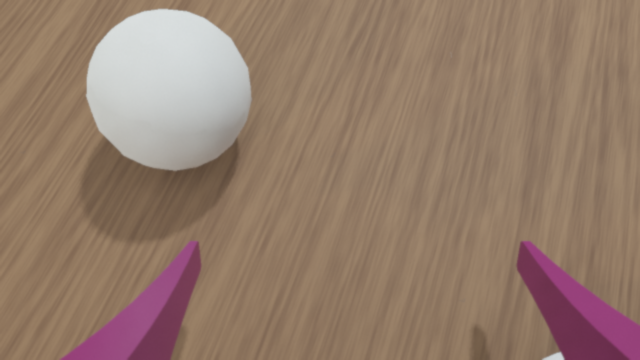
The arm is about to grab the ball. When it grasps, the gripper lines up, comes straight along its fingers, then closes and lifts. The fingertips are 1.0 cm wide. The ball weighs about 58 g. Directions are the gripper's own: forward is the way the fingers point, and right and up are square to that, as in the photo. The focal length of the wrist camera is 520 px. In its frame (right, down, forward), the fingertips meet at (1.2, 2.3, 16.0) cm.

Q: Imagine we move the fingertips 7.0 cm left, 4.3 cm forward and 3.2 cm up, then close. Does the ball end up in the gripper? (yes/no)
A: yes

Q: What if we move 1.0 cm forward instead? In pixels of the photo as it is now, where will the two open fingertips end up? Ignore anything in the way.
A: (207, 236) and (507, 236)
